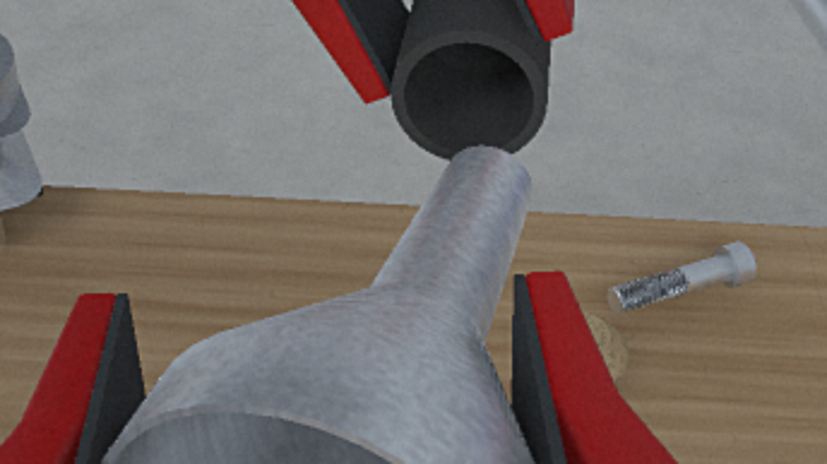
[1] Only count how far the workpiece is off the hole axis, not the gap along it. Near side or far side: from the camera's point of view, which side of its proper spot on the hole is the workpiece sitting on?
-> Far side

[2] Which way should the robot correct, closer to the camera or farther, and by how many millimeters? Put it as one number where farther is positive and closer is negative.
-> -4 mm

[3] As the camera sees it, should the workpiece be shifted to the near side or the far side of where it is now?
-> the near side

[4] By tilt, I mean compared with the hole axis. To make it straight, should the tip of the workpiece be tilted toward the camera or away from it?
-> The tip should be tilted 2° toward the camera.

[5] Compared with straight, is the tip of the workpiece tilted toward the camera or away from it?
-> The tip is tilted 2° away from the camera.

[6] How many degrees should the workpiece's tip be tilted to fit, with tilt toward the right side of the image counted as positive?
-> -11°

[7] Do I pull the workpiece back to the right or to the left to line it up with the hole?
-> left

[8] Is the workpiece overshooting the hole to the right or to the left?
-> right
